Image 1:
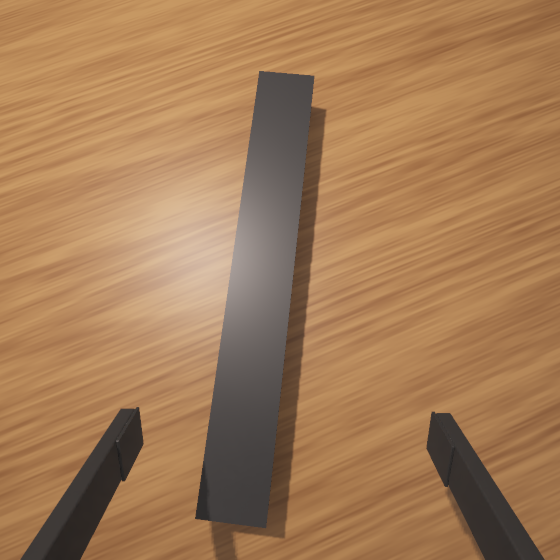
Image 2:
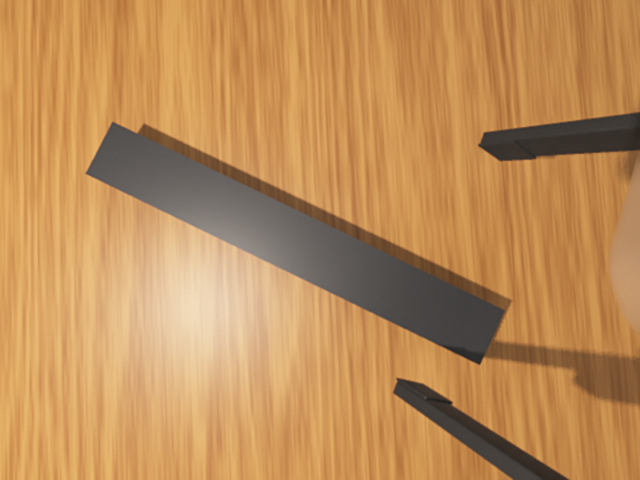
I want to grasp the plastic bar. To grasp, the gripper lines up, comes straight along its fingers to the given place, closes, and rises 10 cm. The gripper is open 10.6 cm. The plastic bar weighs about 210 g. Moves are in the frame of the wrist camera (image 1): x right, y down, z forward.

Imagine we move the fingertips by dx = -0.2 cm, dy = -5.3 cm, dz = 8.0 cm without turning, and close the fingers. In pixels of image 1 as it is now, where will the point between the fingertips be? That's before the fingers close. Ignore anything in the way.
(280, 282)

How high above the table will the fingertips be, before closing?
1.0 cm

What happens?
It's held firmly, and lifts cleanly.
